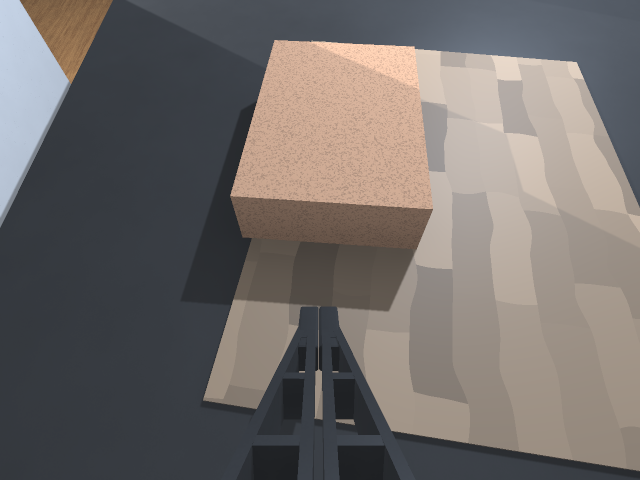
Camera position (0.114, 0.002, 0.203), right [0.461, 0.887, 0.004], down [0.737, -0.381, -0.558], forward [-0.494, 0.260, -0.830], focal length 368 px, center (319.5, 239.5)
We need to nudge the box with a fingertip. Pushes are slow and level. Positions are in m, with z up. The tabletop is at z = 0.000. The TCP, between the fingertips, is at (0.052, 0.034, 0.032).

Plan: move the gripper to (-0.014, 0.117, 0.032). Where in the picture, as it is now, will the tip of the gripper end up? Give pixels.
(387, 173)

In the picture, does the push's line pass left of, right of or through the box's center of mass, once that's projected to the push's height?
Right of it

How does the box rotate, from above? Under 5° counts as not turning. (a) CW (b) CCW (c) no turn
b
